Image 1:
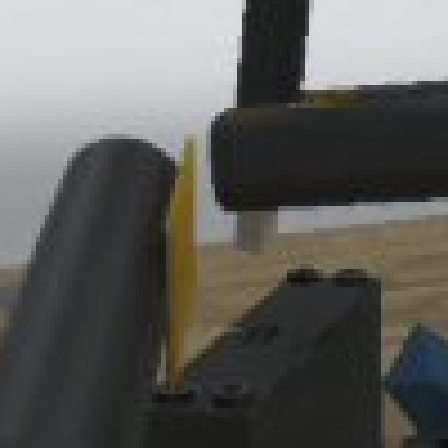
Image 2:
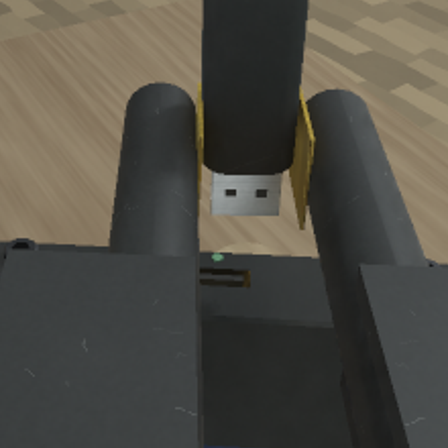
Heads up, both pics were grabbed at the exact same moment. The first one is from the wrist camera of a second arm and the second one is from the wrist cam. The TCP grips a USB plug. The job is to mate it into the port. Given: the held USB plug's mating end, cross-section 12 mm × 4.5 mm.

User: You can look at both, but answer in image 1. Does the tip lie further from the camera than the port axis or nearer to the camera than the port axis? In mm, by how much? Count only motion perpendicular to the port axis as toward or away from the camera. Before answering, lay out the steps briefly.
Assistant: Image 1: tip at (255, 243), port at (263, 333)
Image 2: tip at (244, 207), port at (217, 277)
Let g be the gap along the axis, d the offset away from image 1's camera, and s the offset to the right in image 1
s ≈ -0.9 mm
In image 1 it looks 15.4 mm out along the axis: 0.96 g + 0.26 d = 15.4
In image 2 it looks 4.0 mm across the axis (right is positive): 0.95 d + 0.32 s = 4.0
Solving: g = 14.8 mm, d = 4.5 mm
So: Further, 4.5 mm

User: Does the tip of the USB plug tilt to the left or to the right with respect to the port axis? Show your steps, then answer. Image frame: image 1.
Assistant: Tip at (255, 243)
30 mm back along its center line: (271, 70)
If it were straight, that would be at (249, 68)
The difference has a component of 22.1 px to the right
At about 5.98 px/mm, that's 22.1 / 5.98 = 3.7 mm
Its tail end leans asin(3.7 / 30) = 7° that way, so its tip points to the left
So: Left

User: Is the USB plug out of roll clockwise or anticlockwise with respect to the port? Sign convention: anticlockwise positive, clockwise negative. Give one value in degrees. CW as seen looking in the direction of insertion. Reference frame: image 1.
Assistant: 2

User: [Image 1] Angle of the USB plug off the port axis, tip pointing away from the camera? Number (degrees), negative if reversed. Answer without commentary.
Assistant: 4
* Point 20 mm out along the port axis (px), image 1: (259, 218)
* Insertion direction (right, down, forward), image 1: [0.03, 0.98, 0.17]
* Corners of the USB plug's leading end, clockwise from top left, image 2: (210, 198), (277, 198), (279, 216), (210, 216)
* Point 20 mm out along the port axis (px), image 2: (222, 189)
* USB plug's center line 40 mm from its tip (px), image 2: (254, 19)
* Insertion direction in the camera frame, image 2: [0.00, 0.85, 0.52]
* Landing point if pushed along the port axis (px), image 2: (239, 270)
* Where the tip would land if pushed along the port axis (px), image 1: (258, 326)
